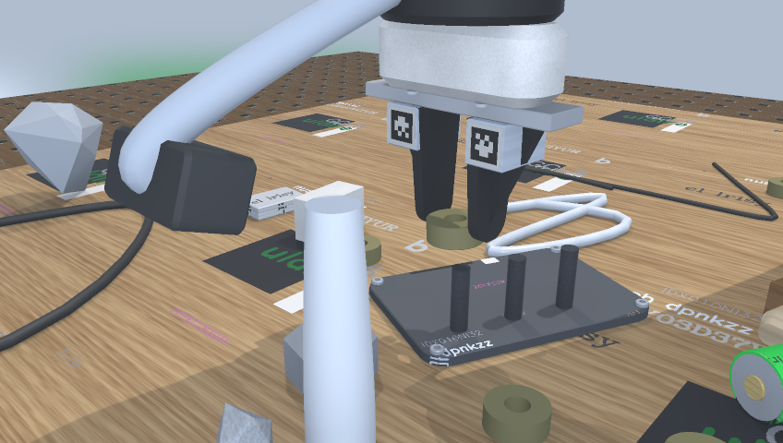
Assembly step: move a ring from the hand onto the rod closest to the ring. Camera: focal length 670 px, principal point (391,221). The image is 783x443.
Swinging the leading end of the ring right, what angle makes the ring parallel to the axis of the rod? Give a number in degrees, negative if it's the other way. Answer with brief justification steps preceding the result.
Leading end at (455,239)
10 mm back along its center line: (455,216)
If it were straight, that would be at (456,216)
The difference has a component of 0.9 px left
At about 2.47 px/mm, that's 0.9 / 2.47 = 0.4 mm
Its tail end leans asin(0.4 / 10) = 2° that way, so its leading end points right
=> -2

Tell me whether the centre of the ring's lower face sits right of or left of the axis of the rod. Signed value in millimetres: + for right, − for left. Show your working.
Leading end at (455,239), rod at (461,267)
Gap along the axis ≈ 13.2 mm
Pushed straight on, it lands at (454,268)
Its miss has a component of 6.9 px left
Scale that way ≈ 2.4 px/mm
Offset = 6.9 / 2.4 = 2.9 mm
=> -2.9

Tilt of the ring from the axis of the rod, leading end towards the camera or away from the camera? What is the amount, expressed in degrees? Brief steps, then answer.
If it were straight, the ring would be seen about 67° from end-on
It's seen about 68° from end-on
Its tail end leans 68 - 67 = 1° away from the camera, so its leading end points towards the camera
=> towards, 1 deg
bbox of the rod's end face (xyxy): [451, 263, 470, 271]
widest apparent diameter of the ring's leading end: 58 px
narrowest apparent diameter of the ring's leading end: 22 px
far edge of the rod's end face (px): (461,263)
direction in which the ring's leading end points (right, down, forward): [0.03, 0.94, 0.35]
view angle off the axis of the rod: 65 deg
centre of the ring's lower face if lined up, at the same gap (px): (462,238)
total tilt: 2 deg
